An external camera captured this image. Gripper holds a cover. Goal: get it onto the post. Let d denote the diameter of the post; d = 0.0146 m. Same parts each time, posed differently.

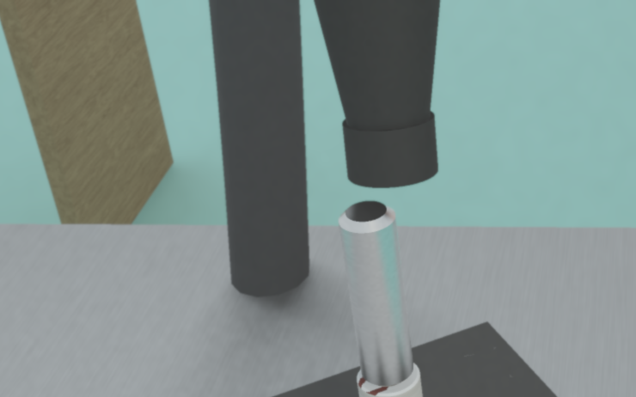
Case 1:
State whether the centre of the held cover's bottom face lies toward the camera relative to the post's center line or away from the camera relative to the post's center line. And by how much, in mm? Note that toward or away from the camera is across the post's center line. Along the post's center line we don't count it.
8.7 mm away
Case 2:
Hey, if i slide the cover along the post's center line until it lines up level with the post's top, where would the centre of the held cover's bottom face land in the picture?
(394, 190)
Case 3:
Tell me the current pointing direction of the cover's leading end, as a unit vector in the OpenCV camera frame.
[0.10, 0.93, 0.36]

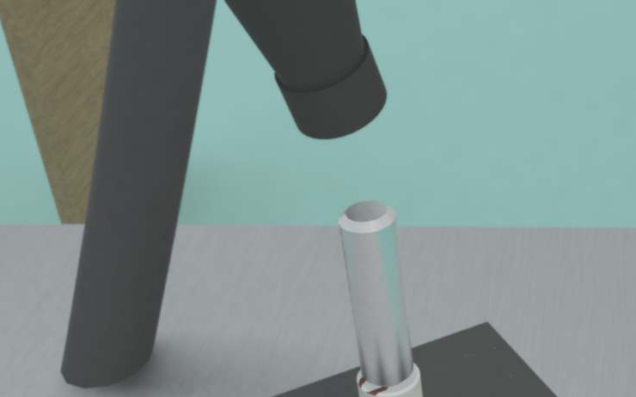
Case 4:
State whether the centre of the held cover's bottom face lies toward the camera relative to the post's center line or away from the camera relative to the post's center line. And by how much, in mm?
2.4 mm away
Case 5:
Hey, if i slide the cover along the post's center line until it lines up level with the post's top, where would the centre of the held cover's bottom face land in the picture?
(355, 207)
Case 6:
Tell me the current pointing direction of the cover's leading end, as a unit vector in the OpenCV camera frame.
[0.33, 0.67, 0.67]

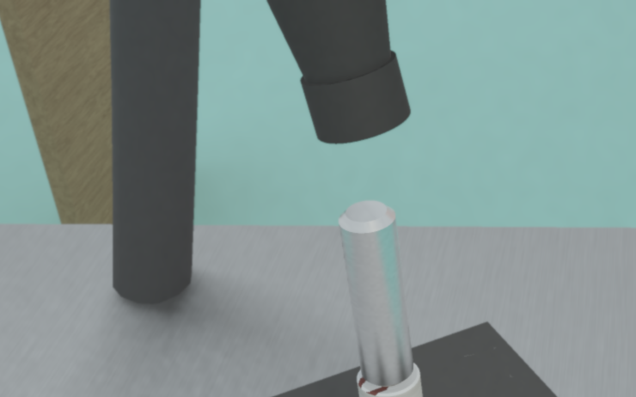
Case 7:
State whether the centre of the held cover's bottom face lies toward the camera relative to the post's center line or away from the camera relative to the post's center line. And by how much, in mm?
1.8 mm toward
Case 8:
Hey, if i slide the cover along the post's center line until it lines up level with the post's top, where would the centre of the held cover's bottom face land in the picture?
(375, 213)
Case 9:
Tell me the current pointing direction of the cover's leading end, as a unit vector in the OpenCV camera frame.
[0.27, 0.88, 0.40]

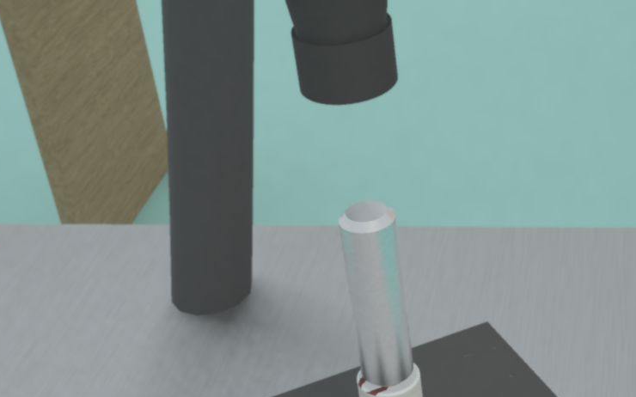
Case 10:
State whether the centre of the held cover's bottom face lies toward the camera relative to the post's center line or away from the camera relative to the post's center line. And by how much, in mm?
0.0 mm
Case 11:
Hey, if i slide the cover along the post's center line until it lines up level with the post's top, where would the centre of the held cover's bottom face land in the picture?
(366, 211)
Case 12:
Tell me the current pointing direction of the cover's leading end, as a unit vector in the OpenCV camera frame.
[0.13, 0.83, 0.54]

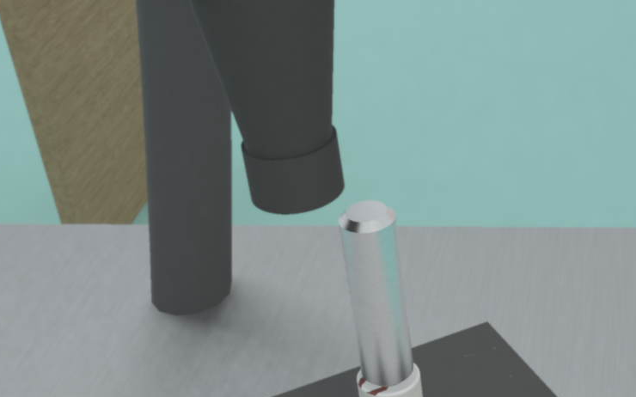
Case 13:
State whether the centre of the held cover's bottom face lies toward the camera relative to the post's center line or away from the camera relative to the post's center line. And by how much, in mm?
1.7 mm toward
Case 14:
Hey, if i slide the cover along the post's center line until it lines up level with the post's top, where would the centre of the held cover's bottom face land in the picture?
(303, 224)
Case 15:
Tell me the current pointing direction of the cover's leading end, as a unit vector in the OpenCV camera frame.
[0.14, 0.85, 0.50]

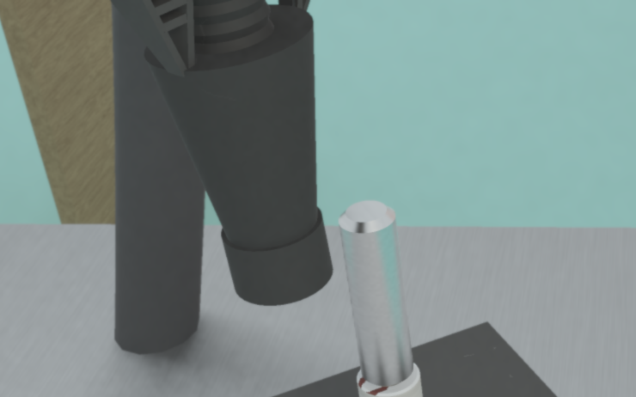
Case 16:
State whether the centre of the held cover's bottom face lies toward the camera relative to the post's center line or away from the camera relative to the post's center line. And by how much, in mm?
26.9 mm toward
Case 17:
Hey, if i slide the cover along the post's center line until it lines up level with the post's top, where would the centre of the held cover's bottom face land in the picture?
(284, 282)
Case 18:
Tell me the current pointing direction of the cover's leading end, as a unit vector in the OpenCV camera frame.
[0.17, 0.84, 0.51]
